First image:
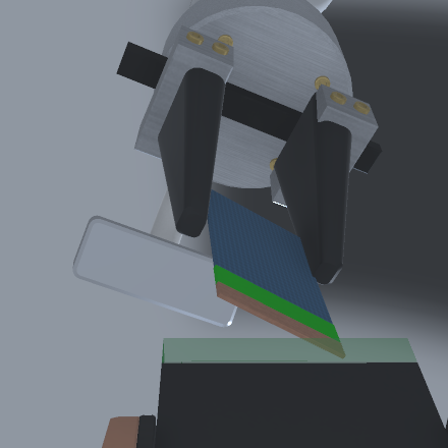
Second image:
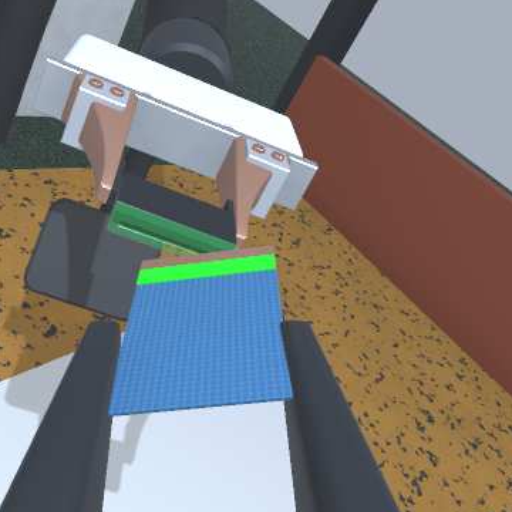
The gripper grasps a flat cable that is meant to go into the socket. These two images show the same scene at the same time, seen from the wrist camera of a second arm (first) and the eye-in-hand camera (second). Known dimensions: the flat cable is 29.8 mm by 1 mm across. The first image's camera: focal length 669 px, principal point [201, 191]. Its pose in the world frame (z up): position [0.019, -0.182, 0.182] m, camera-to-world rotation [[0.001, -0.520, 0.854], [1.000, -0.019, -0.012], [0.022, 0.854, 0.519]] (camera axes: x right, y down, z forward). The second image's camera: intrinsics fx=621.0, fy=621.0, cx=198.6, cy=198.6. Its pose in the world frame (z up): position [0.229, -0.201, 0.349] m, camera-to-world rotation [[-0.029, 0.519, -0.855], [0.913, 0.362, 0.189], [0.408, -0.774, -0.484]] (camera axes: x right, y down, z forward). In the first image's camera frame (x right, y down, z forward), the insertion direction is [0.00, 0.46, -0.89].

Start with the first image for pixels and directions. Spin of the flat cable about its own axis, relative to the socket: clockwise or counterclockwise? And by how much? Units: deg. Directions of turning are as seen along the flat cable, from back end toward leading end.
32.5 degrees counterclockwise
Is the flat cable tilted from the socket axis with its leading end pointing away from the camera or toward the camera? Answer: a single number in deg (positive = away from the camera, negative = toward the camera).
-0.7
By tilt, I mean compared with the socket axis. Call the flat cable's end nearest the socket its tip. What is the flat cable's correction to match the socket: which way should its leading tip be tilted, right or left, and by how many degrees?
Left, 3.6 degrees
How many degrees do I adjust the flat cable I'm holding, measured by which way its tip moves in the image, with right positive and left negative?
-3.6°
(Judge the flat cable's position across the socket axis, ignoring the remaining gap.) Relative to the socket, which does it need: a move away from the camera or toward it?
toward
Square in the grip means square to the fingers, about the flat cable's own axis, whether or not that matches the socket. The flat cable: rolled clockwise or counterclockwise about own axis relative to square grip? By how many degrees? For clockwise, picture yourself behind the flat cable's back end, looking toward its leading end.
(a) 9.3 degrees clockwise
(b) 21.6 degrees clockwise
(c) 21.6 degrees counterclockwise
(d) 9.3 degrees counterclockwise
d
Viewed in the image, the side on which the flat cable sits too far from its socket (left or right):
Right
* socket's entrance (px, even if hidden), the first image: [284, 356]
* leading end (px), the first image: [283, 327]
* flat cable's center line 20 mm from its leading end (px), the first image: [268, 270]
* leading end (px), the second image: [207, 254]
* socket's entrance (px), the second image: [172, 242]
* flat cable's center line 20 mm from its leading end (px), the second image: [204, 305]
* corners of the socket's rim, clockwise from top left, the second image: [121, 221], [225, 259], [222, 263], [119, 225]
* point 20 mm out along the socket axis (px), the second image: [169, 286]
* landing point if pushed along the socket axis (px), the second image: [206, 202]
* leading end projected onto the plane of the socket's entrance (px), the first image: [300, 428]
